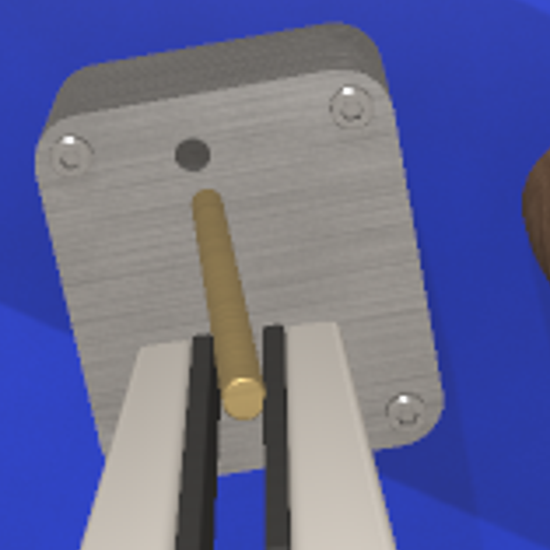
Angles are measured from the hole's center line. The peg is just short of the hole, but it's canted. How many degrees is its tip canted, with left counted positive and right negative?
+4°
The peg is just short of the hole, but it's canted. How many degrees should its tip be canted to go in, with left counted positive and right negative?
-4°
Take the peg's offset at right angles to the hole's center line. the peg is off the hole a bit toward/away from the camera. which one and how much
away, 2.4 mm
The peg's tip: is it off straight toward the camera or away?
Away, by 6°.
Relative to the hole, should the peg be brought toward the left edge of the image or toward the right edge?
It should be brought toward the left edge.
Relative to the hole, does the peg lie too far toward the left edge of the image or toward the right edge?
It lies too far toward the right edge.
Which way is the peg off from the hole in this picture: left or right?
right
